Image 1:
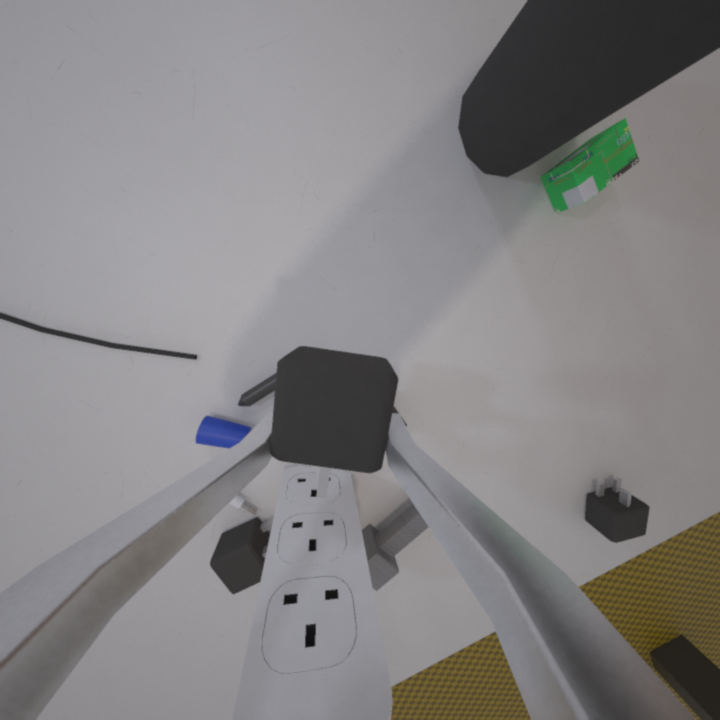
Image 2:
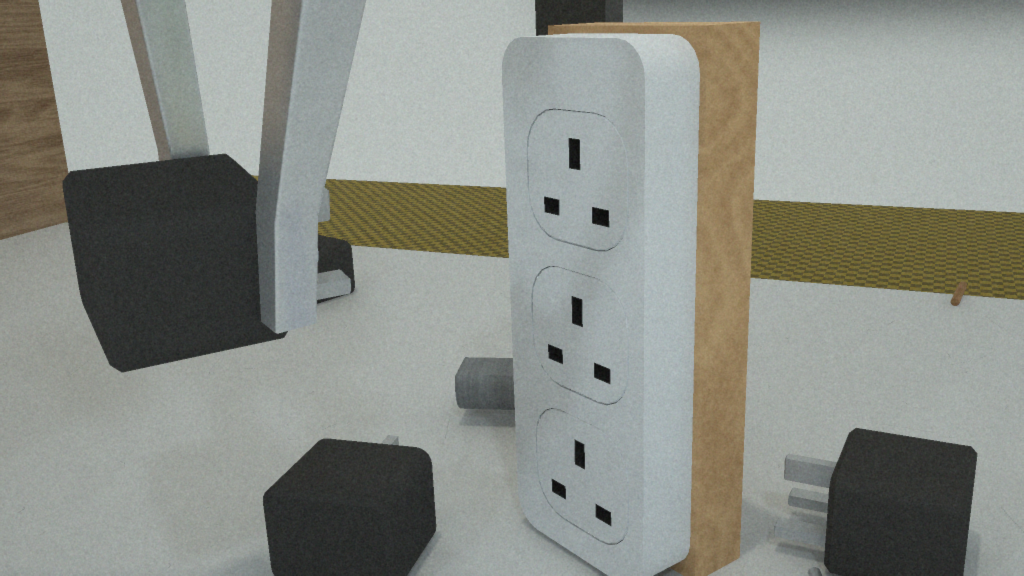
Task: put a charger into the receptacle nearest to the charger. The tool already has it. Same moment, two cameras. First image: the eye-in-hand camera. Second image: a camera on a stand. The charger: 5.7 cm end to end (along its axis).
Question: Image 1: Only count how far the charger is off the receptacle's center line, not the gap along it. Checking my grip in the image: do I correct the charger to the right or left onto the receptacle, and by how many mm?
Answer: Left, 5.7 mm

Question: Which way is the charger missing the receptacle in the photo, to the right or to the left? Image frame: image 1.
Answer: It's missing it to the right.

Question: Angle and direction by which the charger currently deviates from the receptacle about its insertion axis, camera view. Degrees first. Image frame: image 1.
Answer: 8° clockwise

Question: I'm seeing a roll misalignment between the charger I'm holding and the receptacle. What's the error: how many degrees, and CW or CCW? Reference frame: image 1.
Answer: 8° CW

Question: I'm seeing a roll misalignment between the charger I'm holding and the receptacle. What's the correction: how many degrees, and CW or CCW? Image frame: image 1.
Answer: 8° CCW

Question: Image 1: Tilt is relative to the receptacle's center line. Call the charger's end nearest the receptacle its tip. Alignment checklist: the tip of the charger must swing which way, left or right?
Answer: right

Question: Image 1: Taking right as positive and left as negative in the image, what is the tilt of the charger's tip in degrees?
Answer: -6°

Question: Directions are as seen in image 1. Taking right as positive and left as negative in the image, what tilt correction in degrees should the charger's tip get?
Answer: 6°

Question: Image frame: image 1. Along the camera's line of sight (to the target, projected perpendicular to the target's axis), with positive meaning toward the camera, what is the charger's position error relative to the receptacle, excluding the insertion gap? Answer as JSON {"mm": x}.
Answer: {"mm": -3.0}

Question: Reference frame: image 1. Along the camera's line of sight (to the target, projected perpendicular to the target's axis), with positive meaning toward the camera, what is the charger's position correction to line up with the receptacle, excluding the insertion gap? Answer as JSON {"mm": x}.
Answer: {"mm": 3.0}

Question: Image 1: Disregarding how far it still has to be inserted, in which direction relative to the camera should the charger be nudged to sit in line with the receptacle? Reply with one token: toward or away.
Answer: toward
